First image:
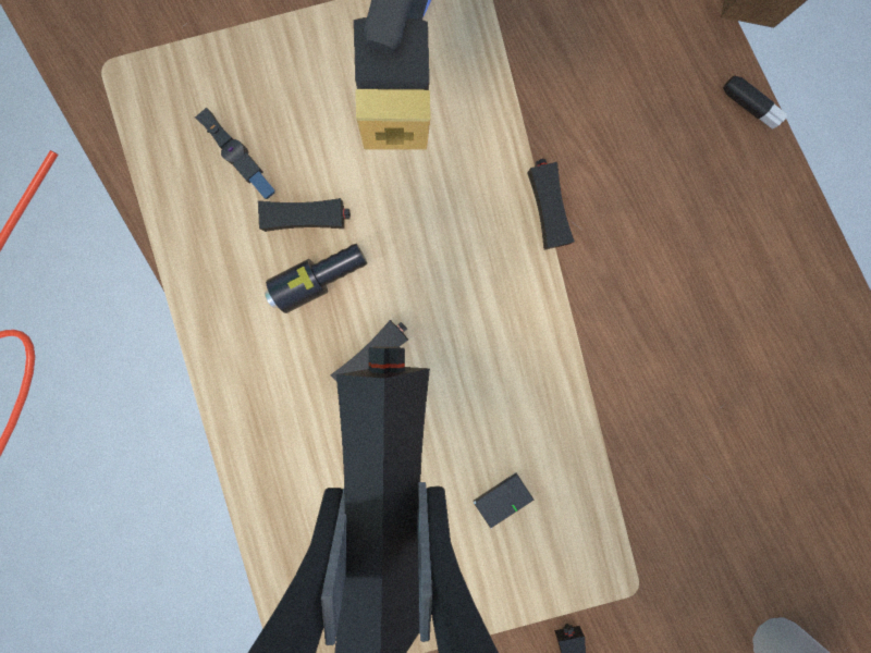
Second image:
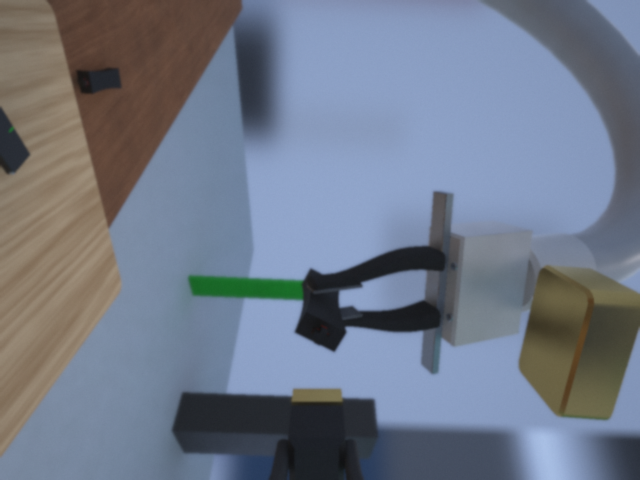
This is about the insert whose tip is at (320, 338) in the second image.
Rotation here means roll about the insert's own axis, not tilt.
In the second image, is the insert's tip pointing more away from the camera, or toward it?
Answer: Toward

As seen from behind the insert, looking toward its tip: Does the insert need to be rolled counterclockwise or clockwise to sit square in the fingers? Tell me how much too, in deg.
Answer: 28° clockwise

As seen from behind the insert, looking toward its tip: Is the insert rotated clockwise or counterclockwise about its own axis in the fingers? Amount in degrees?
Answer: 28° counterclockwise

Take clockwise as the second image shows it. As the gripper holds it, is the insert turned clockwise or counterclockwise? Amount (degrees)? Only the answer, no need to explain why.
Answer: 28° clockwise

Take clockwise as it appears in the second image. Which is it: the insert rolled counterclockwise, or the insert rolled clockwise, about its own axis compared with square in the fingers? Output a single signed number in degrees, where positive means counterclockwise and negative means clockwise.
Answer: -28
